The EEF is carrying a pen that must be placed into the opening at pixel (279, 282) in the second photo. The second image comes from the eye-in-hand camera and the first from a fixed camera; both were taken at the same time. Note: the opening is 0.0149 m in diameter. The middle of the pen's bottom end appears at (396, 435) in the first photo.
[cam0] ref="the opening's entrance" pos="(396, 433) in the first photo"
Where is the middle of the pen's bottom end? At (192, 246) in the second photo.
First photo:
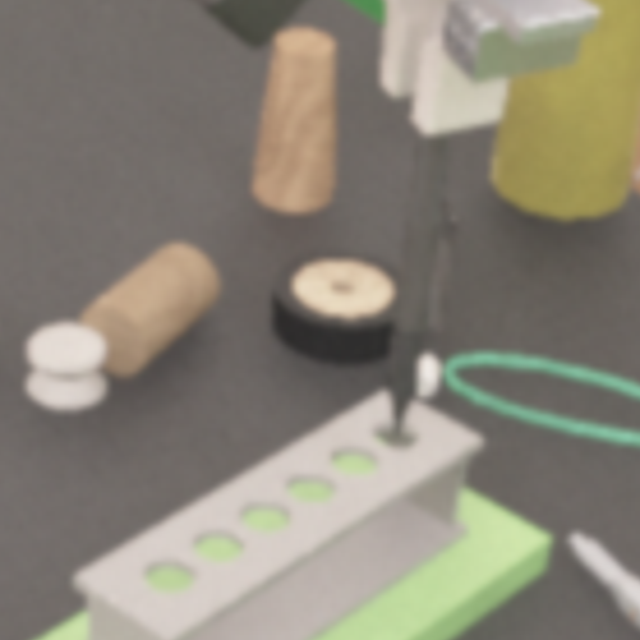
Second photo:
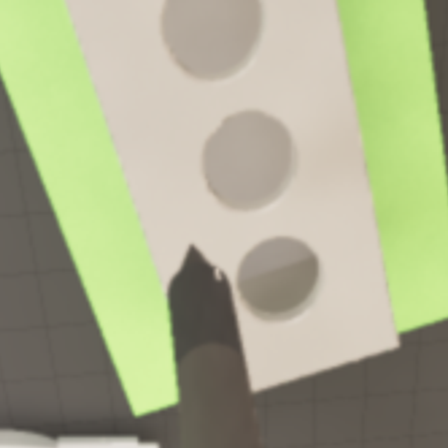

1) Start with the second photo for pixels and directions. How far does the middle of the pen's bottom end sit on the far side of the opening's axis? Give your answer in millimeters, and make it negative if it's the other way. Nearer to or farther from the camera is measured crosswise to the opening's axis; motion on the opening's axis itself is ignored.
-16
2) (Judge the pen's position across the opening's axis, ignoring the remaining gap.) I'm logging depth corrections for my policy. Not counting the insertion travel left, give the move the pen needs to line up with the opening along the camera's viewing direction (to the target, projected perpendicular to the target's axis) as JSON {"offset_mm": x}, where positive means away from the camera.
{"offset_mm": 16}
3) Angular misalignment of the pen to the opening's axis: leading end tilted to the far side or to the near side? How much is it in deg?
Near side, 0.3 deg
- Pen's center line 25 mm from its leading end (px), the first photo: (405, 367)
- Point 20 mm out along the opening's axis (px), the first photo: (402, 381)
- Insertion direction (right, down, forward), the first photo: [-0.06, 0.83, 0.55]
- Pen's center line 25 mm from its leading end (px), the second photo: (203, 321)
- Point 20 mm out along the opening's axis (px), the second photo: (294, 336)
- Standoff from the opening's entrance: 14 mm
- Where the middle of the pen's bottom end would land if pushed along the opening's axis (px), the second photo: (186, 211)
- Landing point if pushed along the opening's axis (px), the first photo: (392, 472)
